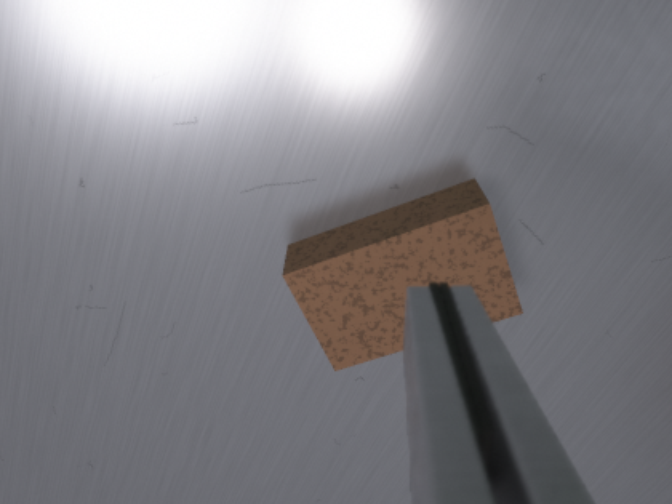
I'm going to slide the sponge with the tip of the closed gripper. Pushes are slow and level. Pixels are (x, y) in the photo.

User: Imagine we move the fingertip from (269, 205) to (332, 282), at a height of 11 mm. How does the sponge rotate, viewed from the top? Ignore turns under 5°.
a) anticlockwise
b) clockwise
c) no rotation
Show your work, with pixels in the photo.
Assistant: In the photo, it goes mostly down.
The center of mass is at (402, 278).
The push's line passes left of the center of mass.
Pushing down, left of the center of mass, turns it counterclockwise.
Answer: a
